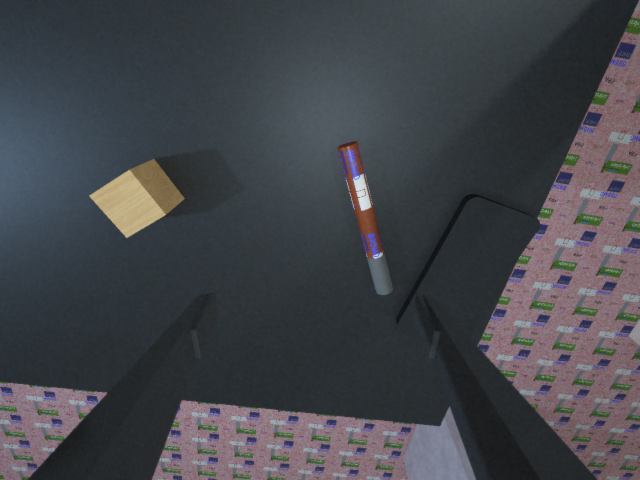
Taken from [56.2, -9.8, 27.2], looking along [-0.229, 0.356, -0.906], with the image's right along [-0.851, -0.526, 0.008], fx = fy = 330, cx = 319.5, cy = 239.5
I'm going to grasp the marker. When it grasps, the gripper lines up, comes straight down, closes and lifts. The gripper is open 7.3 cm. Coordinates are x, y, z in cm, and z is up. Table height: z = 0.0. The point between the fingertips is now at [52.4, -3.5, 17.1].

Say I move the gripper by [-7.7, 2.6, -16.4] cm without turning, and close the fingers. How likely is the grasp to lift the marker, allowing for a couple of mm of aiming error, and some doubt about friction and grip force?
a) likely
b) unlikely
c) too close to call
a

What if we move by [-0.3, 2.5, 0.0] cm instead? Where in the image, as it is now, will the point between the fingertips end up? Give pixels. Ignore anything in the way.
[289, 352]

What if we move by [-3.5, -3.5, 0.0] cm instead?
[450, 277]

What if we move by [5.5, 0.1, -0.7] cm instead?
[180, 227]

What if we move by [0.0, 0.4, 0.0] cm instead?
[310, 312]

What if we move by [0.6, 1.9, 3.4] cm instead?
[265, 410]

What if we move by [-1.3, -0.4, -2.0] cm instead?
[347, 283]

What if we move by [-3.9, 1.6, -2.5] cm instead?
[366, 331]
